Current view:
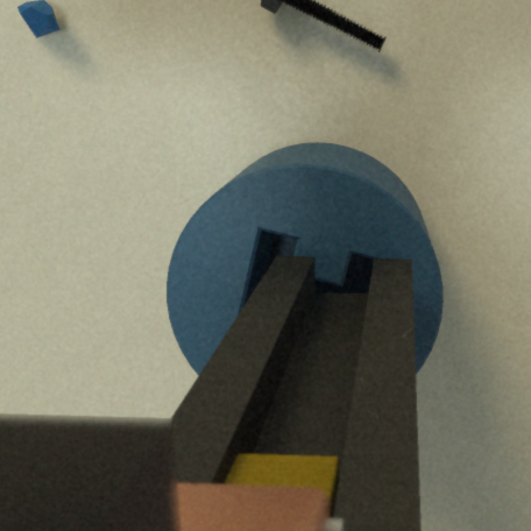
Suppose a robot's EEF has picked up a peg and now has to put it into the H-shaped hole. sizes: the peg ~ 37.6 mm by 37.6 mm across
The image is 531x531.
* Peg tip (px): (344, 320)
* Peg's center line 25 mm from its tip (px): (335, 356)
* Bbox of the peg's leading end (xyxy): [277, 256, 411, 381]
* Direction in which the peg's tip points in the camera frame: [0.02, -0.28, 0.96]
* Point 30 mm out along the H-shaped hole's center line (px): (298, 345)
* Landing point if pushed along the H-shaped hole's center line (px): (345, 309)
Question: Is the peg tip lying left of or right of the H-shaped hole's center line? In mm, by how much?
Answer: 11 mm right
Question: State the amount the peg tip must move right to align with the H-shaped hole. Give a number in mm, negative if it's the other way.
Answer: -11
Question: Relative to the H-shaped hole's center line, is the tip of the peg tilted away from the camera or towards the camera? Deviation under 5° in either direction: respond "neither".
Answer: neither
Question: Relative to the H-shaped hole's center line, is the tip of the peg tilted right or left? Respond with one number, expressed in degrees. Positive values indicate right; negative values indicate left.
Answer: +3
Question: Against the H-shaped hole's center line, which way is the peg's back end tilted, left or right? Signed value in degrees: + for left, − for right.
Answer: +3
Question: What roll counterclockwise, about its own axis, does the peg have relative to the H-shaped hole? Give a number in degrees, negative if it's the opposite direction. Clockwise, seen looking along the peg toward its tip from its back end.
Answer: +14
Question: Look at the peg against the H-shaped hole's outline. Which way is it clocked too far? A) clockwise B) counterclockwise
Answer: B
